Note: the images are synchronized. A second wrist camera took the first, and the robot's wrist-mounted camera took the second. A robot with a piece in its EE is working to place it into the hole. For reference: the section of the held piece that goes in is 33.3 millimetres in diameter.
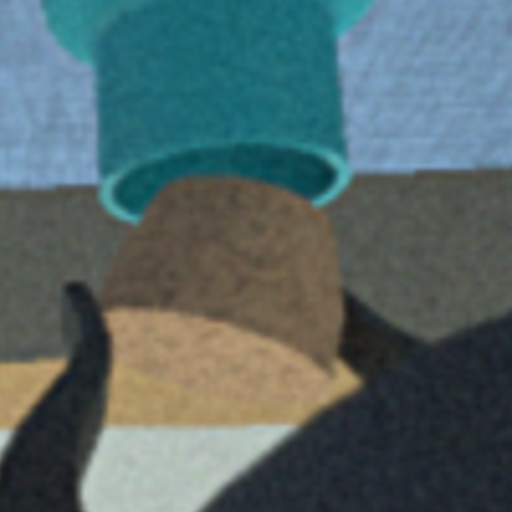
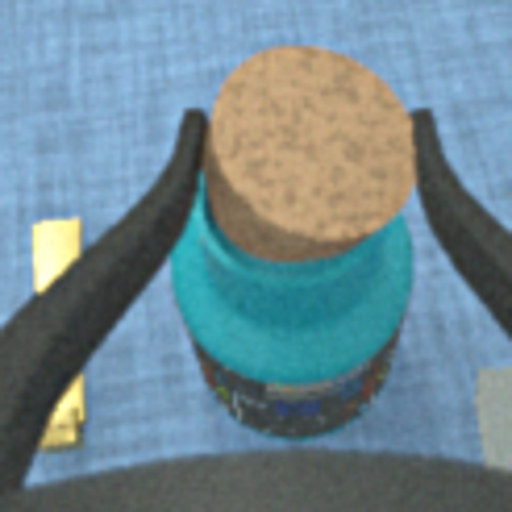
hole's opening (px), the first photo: (221, 188)
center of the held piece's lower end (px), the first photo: (243, 217)
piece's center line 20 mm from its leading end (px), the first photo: (210, 340)
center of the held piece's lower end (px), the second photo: (278, 194)
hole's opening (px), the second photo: (290, 192)
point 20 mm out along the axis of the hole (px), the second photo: (288, 143)
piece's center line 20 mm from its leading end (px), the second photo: (312, 145)
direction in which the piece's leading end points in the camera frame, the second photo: [-0.31, 0.51, 0.81]
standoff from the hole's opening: 5.9 mm
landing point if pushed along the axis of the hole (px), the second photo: (279, 208)
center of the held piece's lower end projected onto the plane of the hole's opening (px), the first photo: (241, 181)
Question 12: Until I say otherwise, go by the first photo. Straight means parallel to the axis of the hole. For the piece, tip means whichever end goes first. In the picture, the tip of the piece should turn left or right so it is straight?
left
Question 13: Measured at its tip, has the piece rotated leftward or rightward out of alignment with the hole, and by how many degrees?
Rightward, 17°
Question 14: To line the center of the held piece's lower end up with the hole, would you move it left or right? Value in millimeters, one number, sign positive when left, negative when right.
2.9
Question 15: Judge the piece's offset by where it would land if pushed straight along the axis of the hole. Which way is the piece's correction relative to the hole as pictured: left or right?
Left
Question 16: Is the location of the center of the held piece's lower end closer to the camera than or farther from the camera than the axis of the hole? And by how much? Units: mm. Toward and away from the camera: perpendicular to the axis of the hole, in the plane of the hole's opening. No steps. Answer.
closer, 2.3 mm
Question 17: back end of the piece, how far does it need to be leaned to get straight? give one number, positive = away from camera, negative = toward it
+5°
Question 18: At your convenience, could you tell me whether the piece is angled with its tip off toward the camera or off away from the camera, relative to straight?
Away
